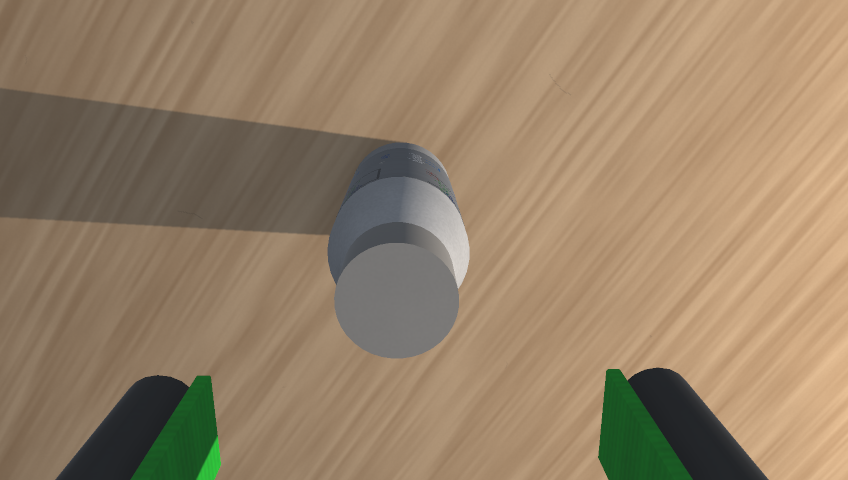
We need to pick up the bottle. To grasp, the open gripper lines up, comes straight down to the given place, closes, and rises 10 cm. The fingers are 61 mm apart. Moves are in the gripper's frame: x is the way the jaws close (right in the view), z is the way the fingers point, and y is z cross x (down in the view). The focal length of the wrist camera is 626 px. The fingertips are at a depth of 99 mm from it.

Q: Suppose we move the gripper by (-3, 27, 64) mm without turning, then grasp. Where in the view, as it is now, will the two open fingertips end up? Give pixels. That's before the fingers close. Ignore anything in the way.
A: (284, 371) and (511, 368)

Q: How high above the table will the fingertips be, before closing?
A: 91 mm

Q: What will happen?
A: The fingers miss it, and close on air.
